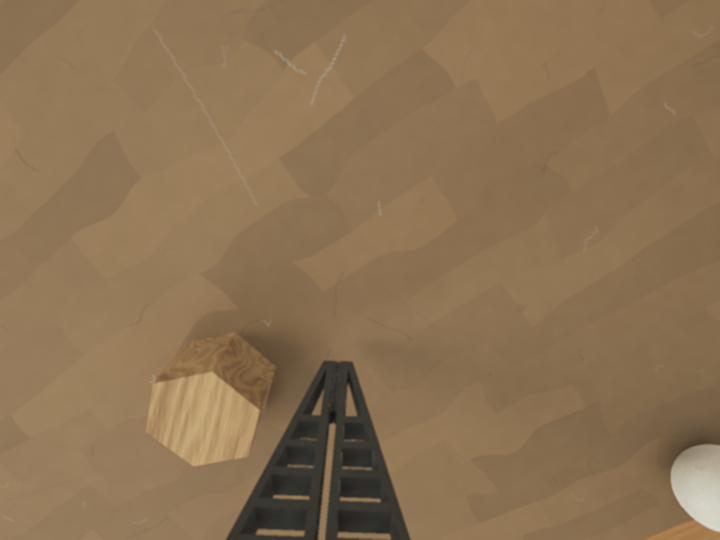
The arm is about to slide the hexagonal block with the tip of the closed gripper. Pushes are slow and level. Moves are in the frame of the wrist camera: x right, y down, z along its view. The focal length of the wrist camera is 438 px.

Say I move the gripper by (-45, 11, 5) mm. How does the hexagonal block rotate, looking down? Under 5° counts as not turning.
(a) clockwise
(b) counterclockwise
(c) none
c

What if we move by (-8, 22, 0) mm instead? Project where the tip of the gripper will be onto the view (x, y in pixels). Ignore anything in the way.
(317, 422)

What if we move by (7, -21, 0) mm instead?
(357, 315)

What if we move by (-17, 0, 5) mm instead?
(298, 364)
